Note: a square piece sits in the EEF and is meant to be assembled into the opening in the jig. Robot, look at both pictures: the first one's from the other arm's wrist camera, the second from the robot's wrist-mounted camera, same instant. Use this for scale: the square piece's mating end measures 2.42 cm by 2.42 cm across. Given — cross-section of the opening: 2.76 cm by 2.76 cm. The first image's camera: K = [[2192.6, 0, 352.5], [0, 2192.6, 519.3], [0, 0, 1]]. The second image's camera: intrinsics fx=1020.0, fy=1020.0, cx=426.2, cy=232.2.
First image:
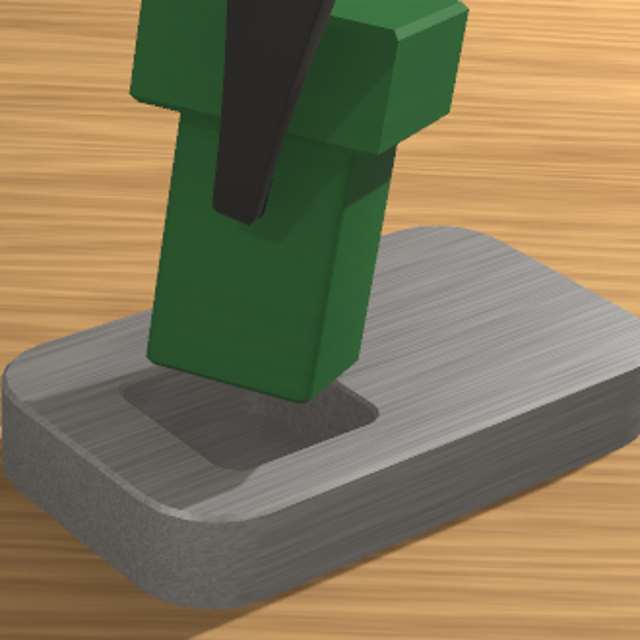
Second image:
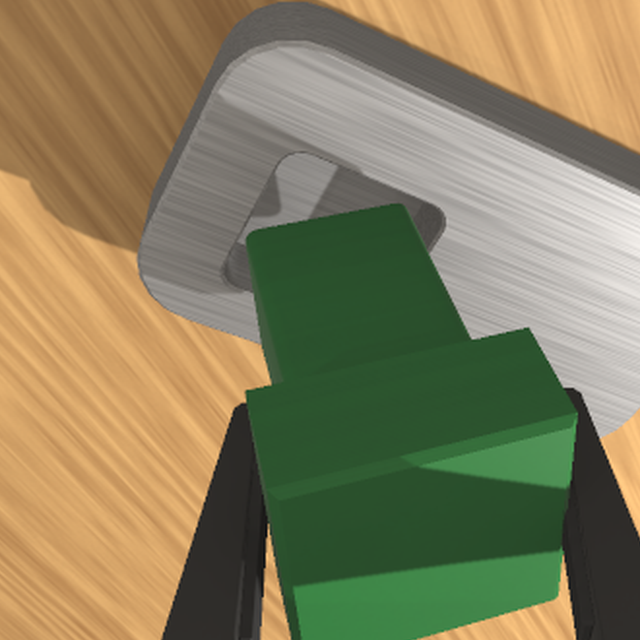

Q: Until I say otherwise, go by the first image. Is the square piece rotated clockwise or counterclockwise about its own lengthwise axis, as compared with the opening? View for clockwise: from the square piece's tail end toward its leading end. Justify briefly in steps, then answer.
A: Across its leading end, its midline runs from [178, 341] to [330, 382]
Matched to the opening, that would run from [203, 333] to [306, 390]
So it's rolled about 30° counterclockwise
Final answer: counterclockwise
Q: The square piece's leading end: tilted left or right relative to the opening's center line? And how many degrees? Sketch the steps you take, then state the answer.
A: Leading end at [253, 361]
30 mm back along its center line: [287, 153]
If it were straight, that would be at [264, 163]
The difference has a component of 22.7 px right
At about 7.5 px/mm, that's 22.7 / 7.5 = 3.0 mm
Its tail end leans asin(3.0 / 30) = 6° that way, so its leading end points left
Final answer: left, 6°
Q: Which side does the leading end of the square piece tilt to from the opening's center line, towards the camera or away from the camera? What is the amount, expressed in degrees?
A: towards, 10°
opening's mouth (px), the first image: [248, 401]
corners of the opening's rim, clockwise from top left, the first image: [112, 387], [264, 335], [386, 415], [231, 473]
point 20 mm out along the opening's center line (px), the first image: [255, 274]
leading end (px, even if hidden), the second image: [331, 277]
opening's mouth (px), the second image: [332, 249]
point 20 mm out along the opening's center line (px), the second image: [334, 331]
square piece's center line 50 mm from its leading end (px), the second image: [427, 540]
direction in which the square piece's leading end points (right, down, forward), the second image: [-0.29, -0.57, 0.77]
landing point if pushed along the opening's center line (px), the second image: [331, 252]
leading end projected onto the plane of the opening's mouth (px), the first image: [251, 402]
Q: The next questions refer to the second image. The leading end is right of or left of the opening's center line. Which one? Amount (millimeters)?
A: left, 0.2 mm
